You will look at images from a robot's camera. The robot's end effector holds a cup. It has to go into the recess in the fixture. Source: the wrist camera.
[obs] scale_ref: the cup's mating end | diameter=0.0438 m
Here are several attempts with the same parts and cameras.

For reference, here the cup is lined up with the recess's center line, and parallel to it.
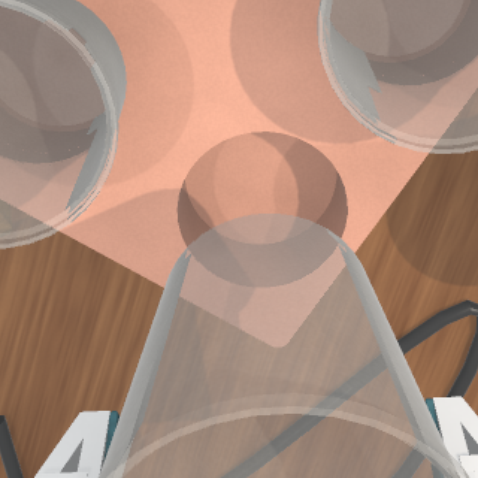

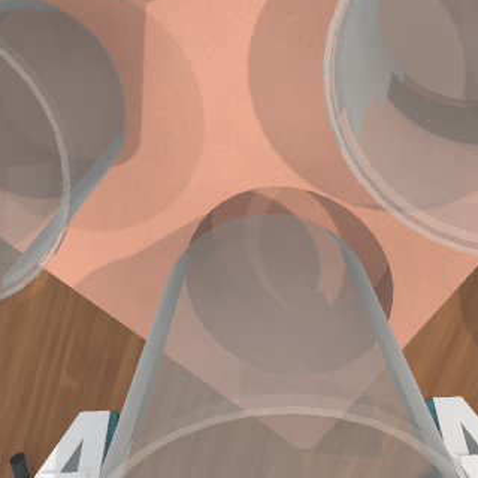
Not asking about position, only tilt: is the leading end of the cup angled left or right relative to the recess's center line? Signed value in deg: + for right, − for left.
-12

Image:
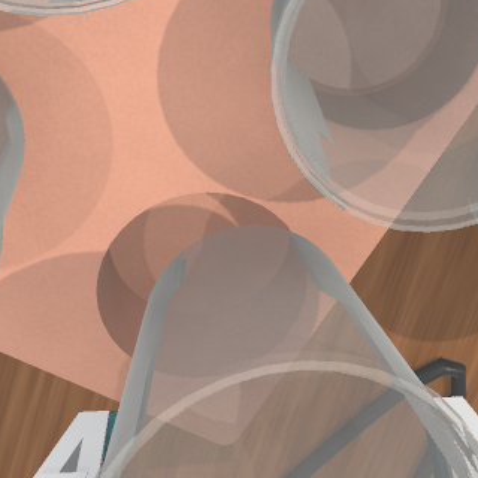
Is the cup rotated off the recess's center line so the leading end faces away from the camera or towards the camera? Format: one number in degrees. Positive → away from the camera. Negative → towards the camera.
+8
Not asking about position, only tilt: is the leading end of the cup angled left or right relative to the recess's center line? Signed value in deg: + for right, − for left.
-1

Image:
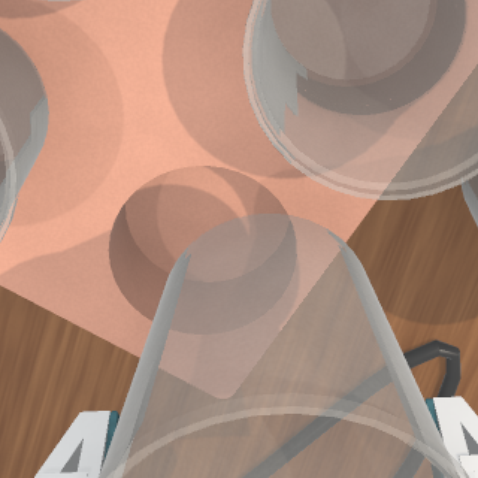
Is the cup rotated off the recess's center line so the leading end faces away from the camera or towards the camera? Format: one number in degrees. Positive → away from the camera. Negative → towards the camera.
0
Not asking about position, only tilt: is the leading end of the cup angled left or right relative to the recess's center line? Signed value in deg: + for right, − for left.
0

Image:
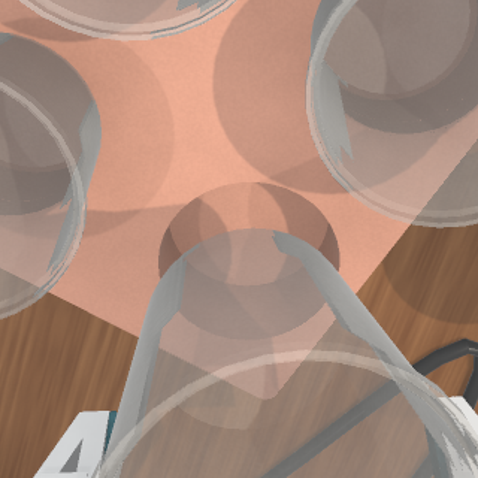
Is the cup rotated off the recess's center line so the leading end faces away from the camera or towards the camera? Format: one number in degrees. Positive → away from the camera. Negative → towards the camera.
+11
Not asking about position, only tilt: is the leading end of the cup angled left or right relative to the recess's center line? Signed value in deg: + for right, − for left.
-6

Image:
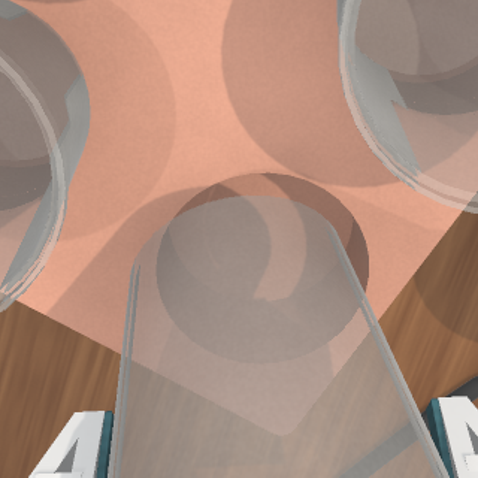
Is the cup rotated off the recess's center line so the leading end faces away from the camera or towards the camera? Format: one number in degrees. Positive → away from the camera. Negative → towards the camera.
-17
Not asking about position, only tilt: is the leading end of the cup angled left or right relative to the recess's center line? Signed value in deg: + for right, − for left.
-8

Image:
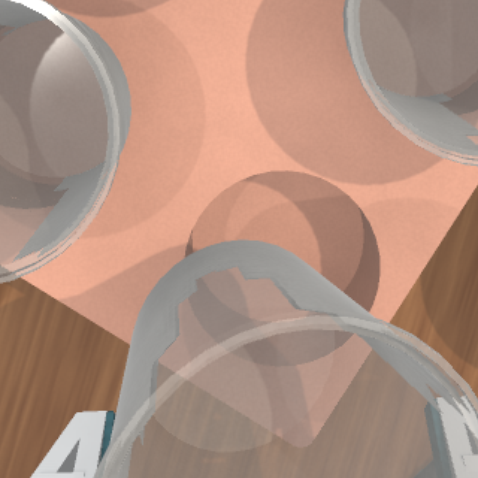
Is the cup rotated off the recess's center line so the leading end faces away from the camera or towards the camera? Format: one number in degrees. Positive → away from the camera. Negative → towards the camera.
+3
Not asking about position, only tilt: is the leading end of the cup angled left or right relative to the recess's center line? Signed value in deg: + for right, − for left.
-10

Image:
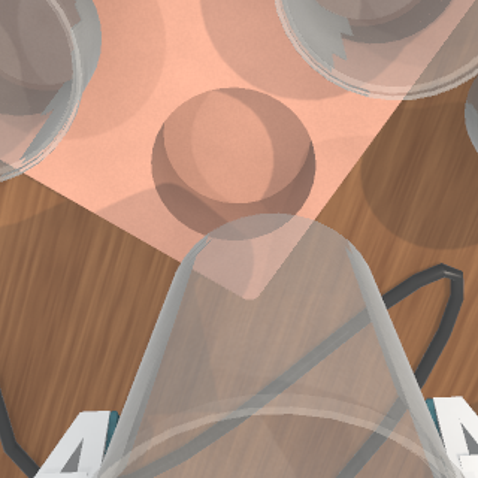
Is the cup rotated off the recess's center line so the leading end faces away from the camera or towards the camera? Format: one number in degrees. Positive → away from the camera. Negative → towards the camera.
0
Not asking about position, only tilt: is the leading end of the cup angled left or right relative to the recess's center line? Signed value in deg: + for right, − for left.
0
